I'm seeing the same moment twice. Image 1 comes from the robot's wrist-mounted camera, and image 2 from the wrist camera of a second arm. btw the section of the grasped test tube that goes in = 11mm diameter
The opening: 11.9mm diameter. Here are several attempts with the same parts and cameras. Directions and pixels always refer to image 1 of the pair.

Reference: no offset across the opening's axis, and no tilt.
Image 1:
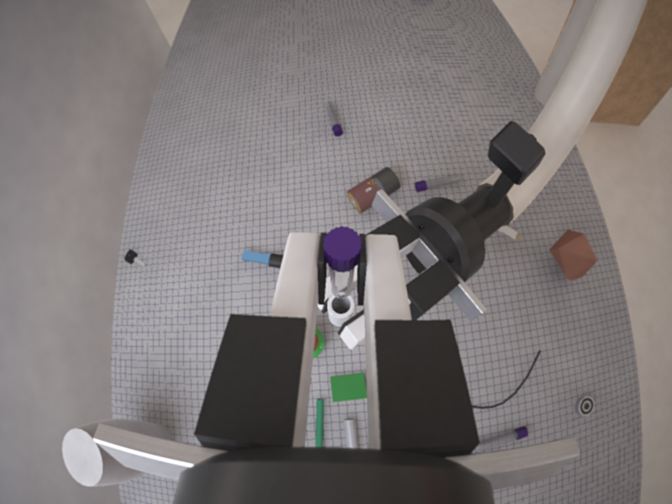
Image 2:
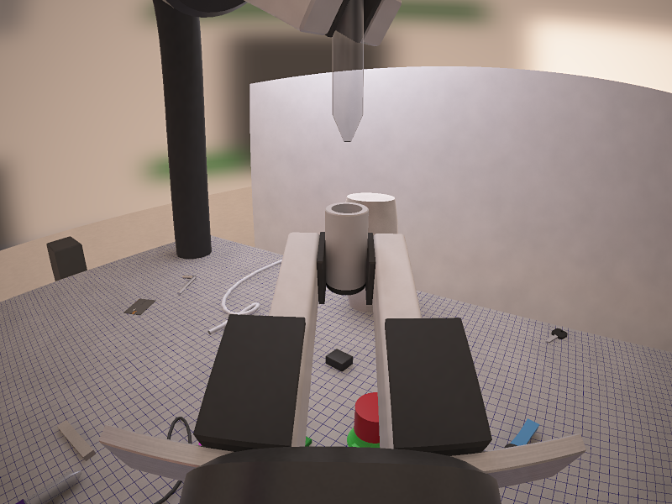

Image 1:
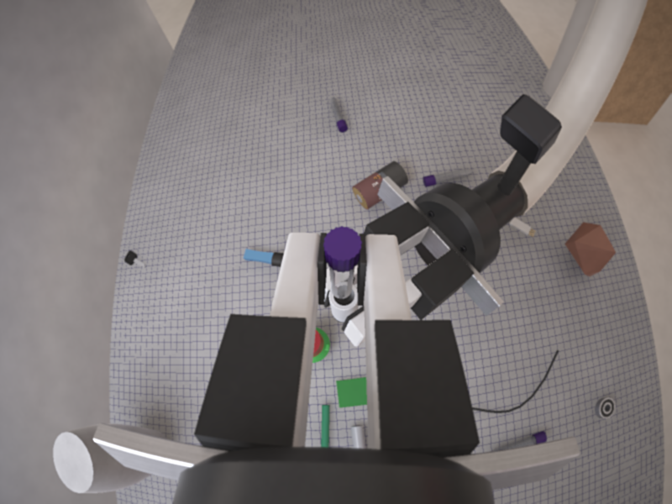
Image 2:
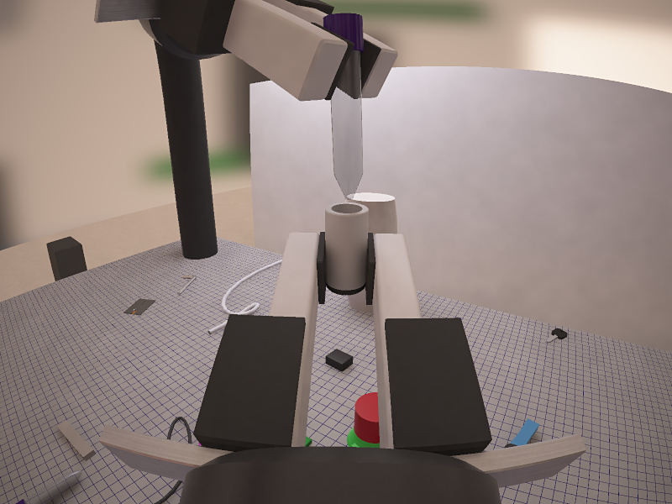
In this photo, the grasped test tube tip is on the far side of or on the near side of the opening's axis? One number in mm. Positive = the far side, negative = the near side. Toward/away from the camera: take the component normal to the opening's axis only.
0
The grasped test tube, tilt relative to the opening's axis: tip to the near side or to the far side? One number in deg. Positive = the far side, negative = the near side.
2
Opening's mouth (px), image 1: (344, 295)
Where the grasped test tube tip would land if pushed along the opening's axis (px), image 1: (341, 295)
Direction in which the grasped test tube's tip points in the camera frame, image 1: [0.01, 0.38, 0.93]

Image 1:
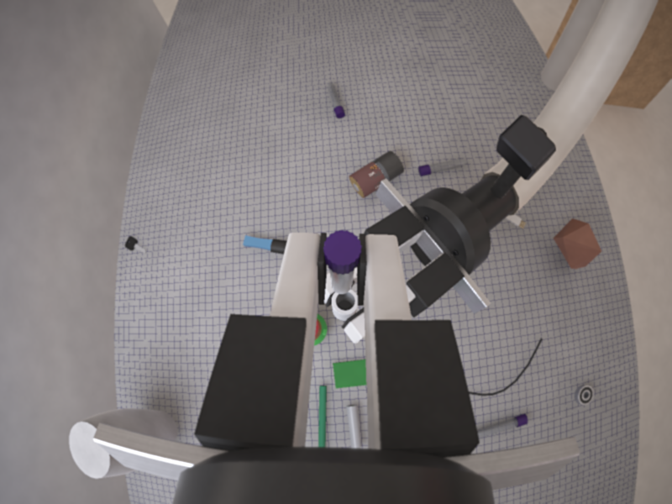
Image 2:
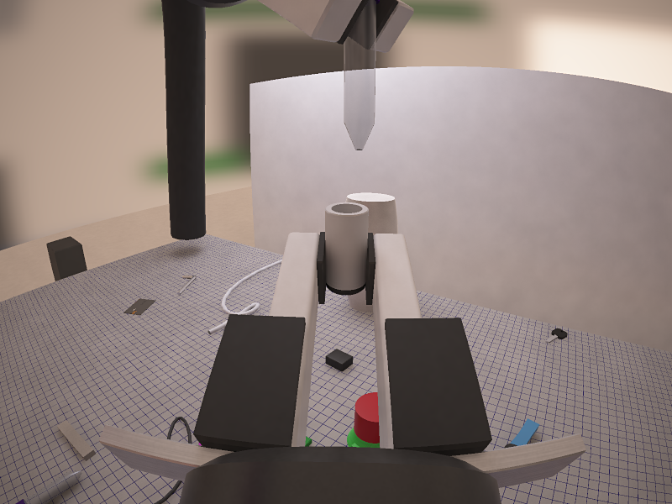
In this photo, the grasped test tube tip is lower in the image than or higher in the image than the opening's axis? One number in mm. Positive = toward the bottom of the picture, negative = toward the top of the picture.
-3
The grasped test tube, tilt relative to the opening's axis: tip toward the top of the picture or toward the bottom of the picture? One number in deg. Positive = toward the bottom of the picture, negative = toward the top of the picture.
0
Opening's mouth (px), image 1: (345, 301)
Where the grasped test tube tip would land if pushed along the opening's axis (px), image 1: (341, 295)
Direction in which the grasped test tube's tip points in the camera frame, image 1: [0.01, 0.31, 0.95]
